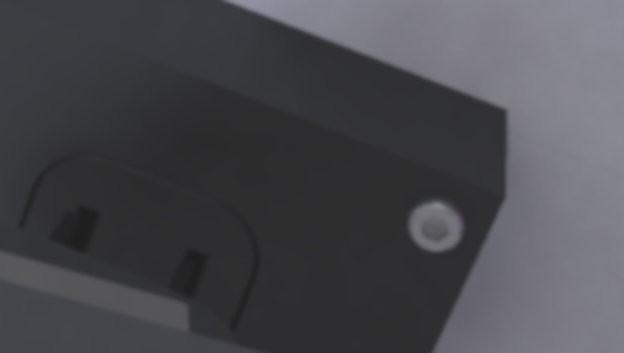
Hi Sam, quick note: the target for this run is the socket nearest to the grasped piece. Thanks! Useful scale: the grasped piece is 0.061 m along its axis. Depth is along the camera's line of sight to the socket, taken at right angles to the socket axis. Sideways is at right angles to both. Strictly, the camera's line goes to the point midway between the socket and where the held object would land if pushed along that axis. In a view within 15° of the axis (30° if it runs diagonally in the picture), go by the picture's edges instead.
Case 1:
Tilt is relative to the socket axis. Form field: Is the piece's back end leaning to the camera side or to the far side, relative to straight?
The back end leans 6° to the camera side.
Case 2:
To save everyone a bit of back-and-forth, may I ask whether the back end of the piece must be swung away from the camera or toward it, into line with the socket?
Away
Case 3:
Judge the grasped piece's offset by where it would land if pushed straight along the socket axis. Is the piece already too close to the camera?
Yes
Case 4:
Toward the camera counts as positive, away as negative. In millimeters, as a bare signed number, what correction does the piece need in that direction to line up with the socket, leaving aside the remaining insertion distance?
-4.4
